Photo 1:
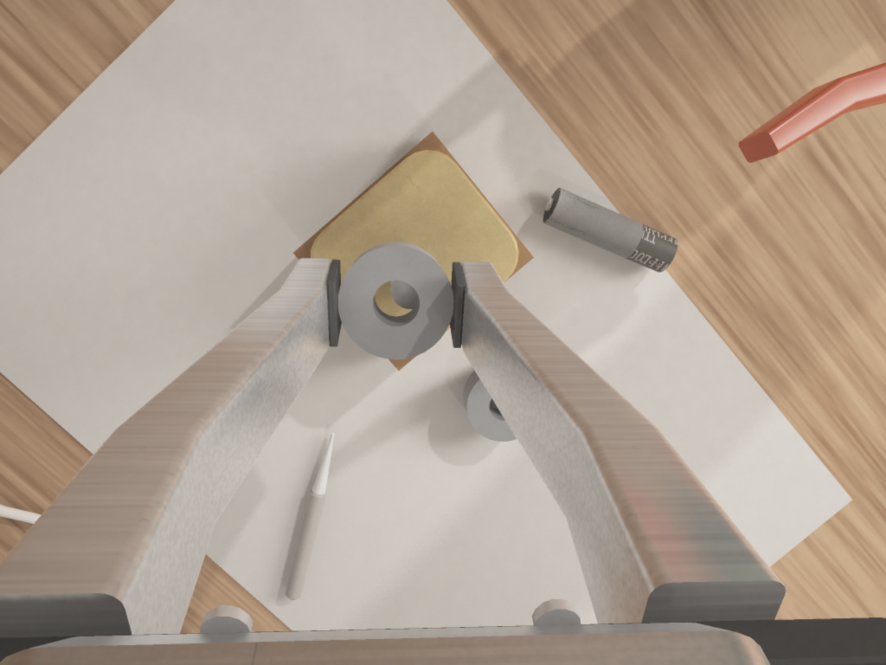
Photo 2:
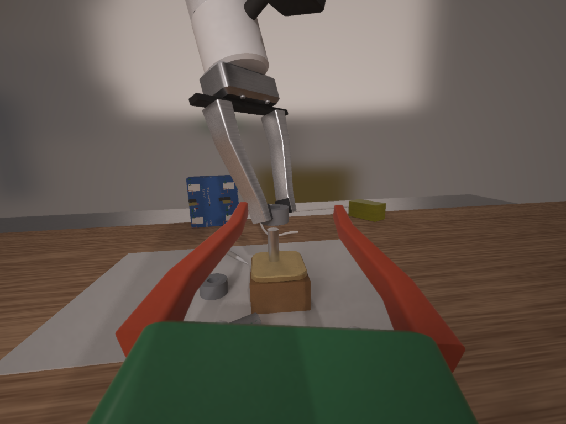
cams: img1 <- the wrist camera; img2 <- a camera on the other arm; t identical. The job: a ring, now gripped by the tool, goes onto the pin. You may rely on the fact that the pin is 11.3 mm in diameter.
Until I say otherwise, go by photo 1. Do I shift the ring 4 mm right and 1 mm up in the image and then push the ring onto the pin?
Yes. It's already straight, so go ahead.
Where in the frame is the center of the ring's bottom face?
[396, 295]
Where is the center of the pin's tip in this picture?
[410, 289]
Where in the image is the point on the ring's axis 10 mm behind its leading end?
[396, 300]
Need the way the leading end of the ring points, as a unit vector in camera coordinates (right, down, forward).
[-0.07, -0.20, 0.98]
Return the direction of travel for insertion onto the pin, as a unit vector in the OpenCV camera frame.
[-0.07, -0.20, 0.98]
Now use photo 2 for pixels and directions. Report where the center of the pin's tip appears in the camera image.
[272, 229]
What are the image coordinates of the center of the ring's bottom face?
[274, 221]
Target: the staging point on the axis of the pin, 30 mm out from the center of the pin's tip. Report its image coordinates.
[271, 199]
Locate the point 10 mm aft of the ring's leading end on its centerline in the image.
[274, 212]
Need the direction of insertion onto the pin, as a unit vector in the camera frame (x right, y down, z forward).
[0.02, 0.97, 0.23]
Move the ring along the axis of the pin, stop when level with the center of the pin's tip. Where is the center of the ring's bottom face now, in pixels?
[274, 228]
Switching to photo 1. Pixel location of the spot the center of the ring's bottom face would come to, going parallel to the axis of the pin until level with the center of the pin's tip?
[396, 291]
